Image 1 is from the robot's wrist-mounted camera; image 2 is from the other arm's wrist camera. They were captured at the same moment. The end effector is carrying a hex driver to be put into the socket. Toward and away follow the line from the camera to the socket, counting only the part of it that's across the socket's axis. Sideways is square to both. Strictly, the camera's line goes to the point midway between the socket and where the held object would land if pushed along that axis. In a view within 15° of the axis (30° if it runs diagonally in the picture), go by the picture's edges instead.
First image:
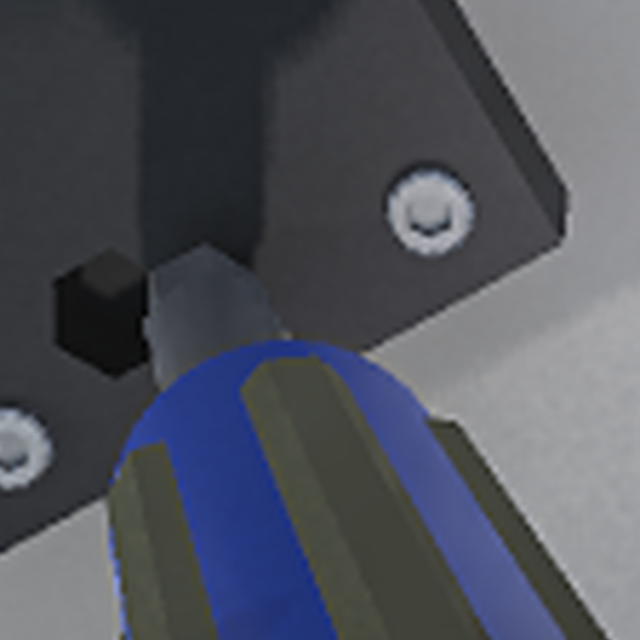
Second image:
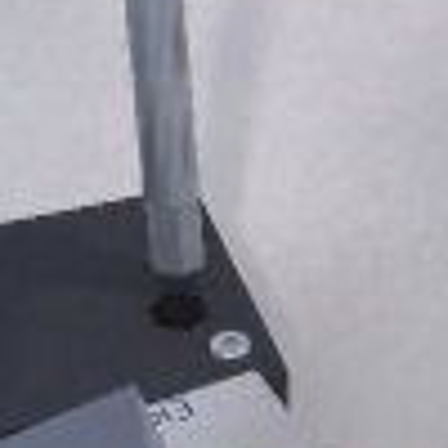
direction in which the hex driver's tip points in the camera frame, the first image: [-0.16, -0.14, 0.98]
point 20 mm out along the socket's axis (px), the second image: [173, 182]
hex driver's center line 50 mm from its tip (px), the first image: [292, 534]
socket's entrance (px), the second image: [179, 311]
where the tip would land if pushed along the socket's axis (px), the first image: [208, 291]
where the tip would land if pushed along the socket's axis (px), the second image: [178, 282]

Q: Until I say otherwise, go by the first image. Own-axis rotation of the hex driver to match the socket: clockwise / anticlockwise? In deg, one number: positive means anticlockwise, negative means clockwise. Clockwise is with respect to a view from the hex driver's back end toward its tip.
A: +5

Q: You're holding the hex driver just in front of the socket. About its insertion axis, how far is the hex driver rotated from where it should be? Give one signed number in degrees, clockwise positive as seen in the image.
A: +5°

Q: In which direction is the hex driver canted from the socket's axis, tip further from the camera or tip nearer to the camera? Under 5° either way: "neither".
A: further
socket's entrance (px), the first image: [112, 314]
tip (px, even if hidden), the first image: [201, 303]

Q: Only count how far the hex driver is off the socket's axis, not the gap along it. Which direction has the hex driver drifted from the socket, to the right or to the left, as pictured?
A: It has drifted to the right.

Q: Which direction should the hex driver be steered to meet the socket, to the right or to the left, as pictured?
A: It should be steered to the left.
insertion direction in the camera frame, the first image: [0.07, -0.25, 0.97]

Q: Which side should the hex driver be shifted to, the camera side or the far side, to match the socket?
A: The far side, 4 mm.
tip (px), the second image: [178, 267]
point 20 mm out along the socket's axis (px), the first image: [43, 429]
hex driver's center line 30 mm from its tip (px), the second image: [157, 41]
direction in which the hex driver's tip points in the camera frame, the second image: [0.13, 0.91, 0.39]

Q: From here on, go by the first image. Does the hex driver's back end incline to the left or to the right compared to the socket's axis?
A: right

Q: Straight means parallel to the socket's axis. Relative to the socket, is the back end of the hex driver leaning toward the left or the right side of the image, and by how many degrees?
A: Toward the right side, 8 degrees

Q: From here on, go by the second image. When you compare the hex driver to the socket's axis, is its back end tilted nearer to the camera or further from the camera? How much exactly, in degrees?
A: further, 14°

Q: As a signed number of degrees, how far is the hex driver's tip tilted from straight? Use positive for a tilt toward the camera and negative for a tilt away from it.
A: +14°
